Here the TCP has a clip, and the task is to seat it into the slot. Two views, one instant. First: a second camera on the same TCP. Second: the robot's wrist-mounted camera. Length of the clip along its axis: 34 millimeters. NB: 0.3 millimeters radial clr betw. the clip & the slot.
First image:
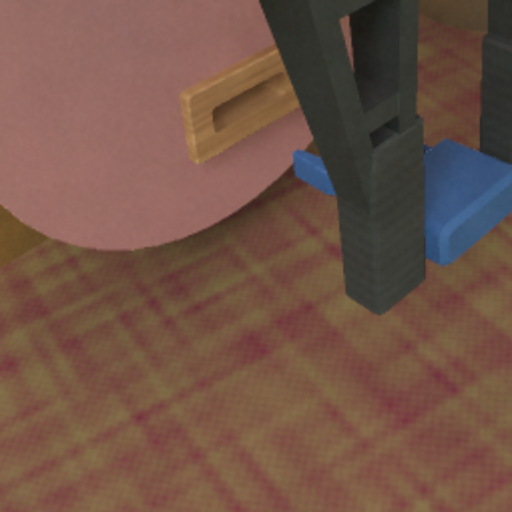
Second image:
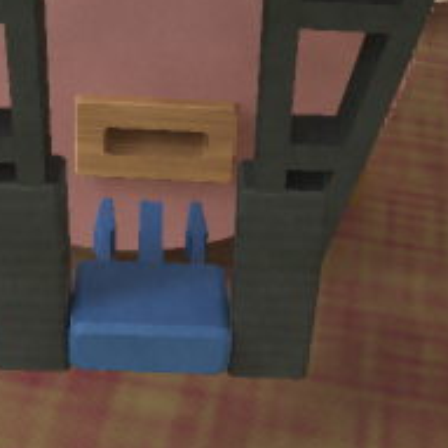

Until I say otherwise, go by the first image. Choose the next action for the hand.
Swing the clip's tail end 4 degrees down in the image, pivoting on its tip. Then guide it straight in.
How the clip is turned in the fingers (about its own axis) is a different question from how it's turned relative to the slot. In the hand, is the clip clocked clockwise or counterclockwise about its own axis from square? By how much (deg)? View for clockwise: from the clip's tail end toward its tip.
2 degrees clockwise
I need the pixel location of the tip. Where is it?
(325, 144)
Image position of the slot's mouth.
(249, 101)
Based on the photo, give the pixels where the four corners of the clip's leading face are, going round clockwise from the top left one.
(292, 152), (354, 113), (356, 137), (295, 176)
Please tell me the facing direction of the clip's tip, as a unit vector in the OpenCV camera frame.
[-0.77, -0.36, 0.53]
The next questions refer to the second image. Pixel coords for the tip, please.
(150, 213)
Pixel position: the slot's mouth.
(155, 143)
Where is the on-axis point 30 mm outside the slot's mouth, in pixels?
(147, 252)
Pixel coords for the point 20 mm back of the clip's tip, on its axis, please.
(150, 289)
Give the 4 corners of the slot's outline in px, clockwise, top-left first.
(103, 127), (208, 132), (206, 159), (103, 154)
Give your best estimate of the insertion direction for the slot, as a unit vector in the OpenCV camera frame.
[0.08, -0.66, 0.75]
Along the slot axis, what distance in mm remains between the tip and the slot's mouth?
19.9 mm
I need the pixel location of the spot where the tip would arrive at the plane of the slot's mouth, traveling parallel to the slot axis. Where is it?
(155, 144)
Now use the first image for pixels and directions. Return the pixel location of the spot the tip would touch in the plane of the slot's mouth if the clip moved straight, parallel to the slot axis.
(249, 102)
